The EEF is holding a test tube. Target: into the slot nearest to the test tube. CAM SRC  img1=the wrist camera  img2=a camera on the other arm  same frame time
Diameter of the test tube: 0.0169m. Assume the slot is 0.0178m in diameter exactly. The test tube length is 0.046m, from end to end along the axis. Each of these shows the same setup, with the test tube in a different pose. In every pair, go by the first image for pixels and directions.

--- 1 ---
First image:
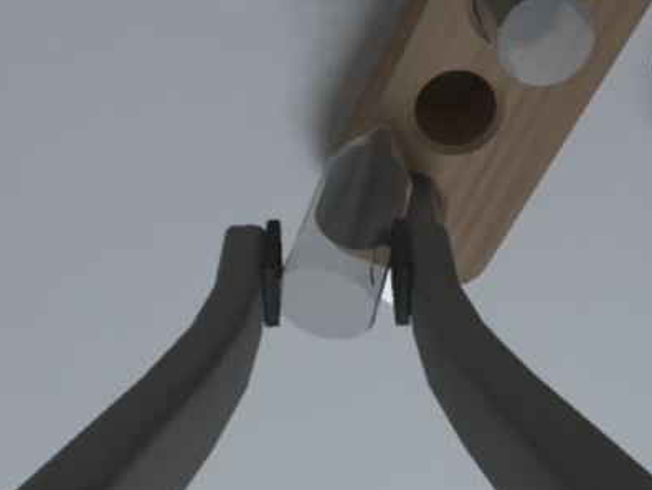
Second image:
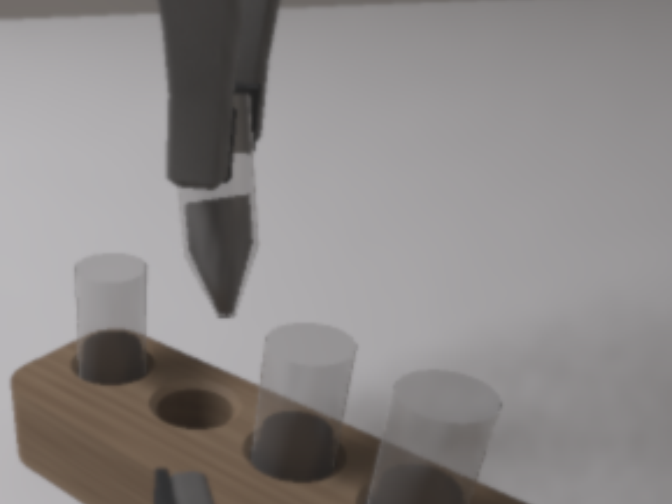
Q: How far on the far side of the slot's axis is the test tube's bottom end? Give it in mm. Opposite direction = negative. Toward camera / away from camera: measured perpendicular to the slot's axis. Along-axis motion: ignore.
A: -6
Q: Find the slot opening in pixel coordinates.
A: [456, 111]
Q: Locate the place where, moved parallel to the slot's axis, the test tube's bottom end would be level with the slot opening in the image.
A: [379, 104]
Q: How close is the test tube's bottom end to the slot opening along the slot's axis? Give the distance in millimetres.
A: 14 mm

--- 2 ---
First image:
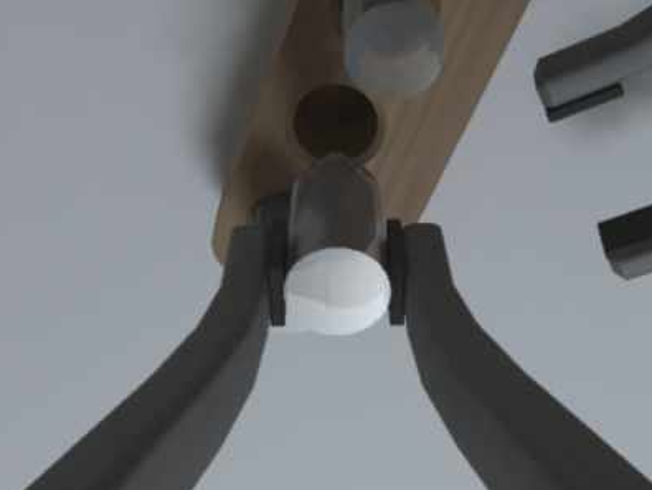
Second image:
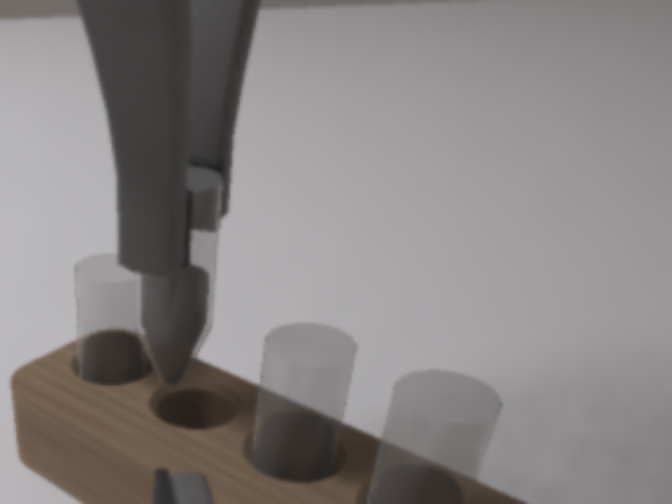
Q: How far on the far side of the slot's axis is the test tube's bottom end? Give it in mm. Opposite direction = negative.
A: +6
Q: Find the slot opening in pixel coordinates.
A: [335, 127]
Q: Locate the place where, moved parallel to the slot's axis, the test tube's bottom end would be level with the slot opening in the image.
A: [335, 152]
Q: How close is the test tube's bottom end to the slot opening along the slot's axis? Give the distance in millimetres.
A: 4 mm

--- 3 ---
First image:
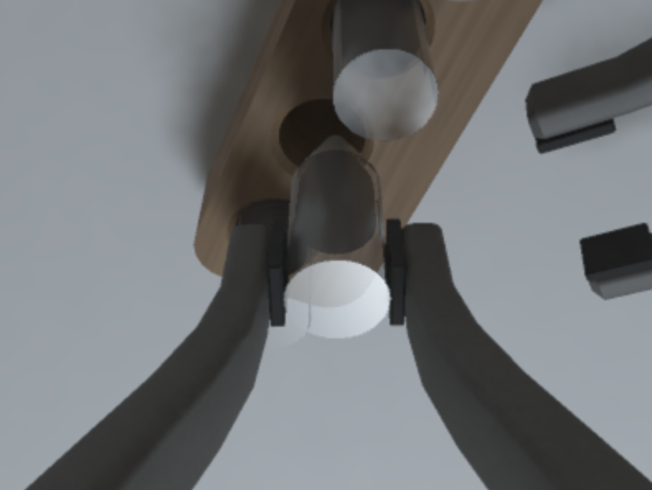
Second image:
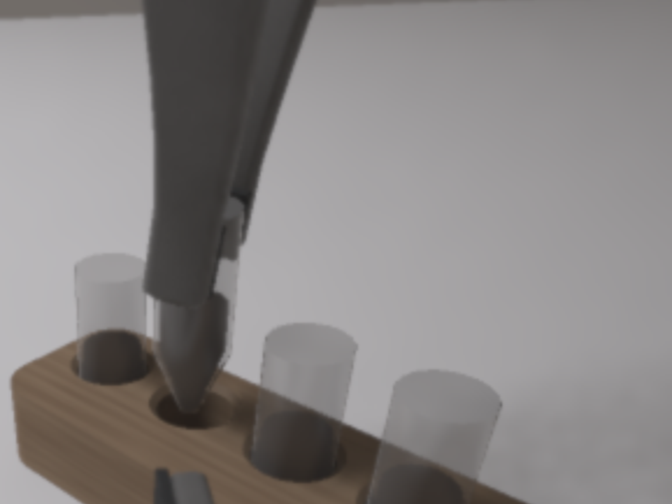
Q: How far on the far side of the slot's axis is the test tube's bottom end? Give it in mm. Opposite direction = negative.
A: +1
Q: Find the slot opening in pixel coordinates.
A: [322, 141]
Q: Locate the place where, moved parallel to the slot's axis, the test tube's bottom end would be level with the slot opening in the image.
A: [335, 143]
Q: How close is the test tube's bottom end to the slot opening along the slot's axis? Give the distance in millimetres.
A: 0 mm

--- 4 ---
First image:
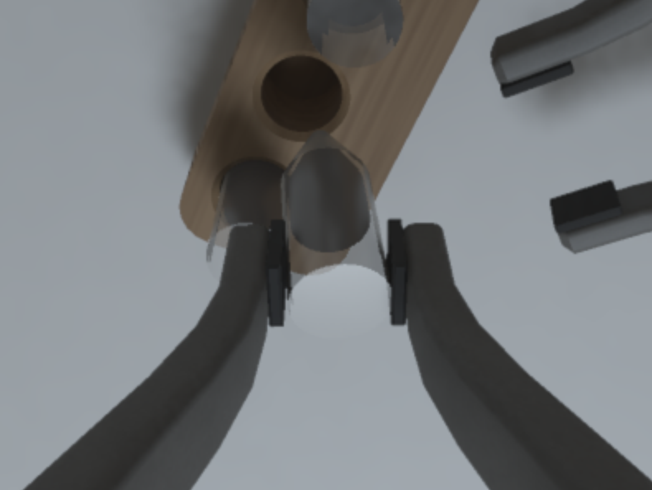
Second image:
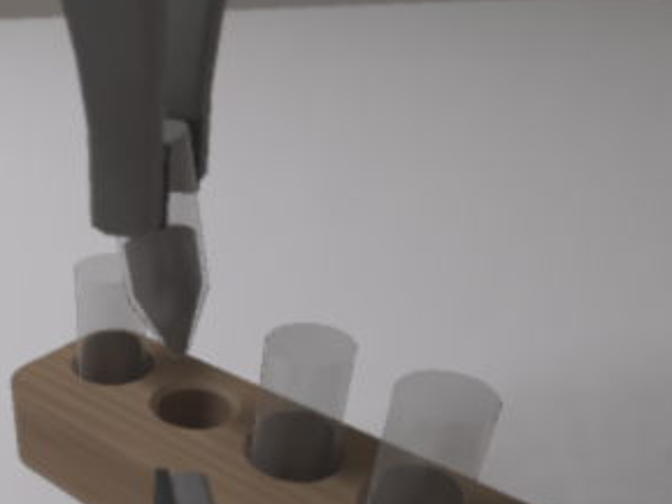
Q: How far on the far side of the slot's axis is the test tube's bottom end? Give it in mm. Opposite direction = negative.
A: +3
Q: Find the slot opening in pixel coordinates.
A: [301, 97]
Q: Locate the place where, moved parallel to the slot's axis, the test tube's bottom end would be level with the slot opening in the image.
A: [320, 110]
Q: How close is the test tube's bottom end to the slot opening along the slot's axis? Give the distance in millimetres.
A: 15 mm

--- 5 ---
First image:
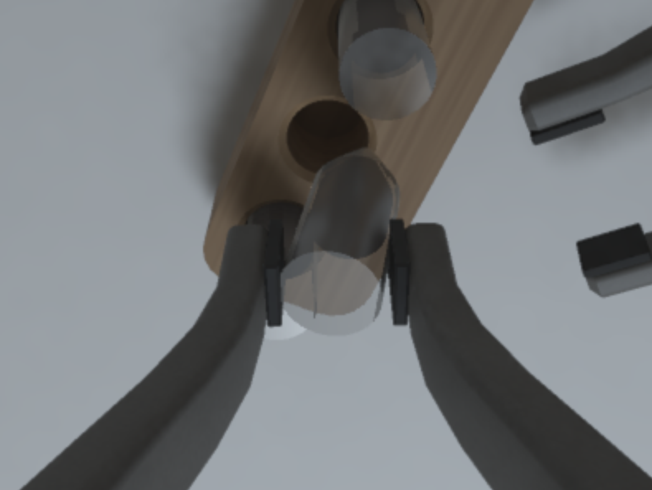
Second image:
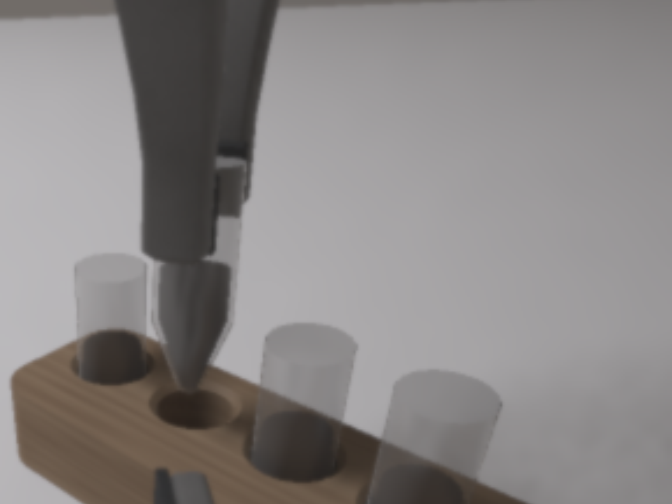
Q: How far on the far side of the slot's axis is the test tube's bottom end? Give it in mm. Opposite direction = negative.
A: 0
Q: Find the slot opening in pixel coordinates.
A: [327, 141]
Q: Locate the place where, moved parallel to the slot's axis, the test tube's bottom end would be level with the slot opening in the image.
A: [364, 138]
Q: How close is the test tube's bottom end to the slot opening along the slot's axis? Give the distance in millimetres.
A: 9 mm

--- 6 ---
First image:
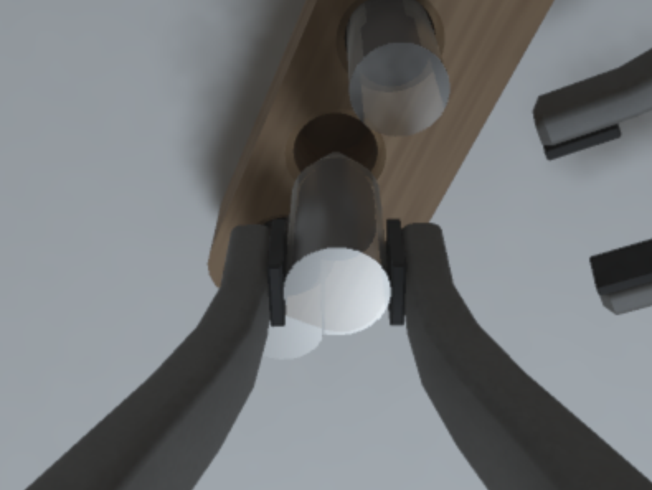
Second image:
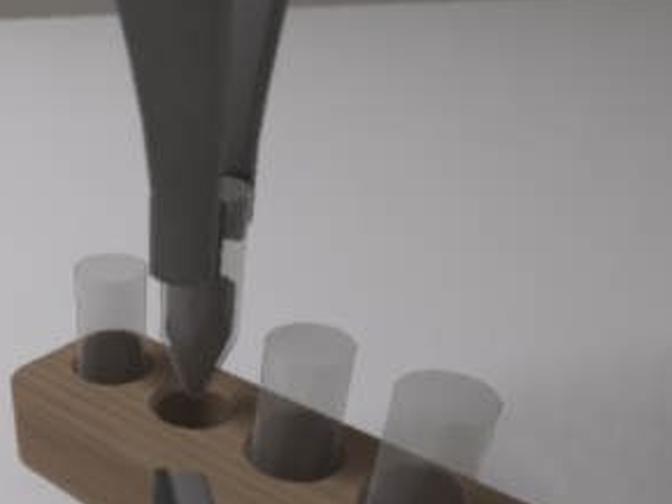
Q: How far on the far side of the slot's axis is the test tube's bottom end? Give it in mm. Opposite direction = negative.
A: 0
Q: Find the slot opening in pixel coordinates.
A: [335, 155]
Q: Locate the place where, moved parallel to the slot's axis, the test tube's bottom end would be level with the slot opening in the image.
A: [335, 155]
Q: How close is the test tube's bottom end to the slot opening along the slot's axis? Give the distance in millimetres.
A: 3 mm
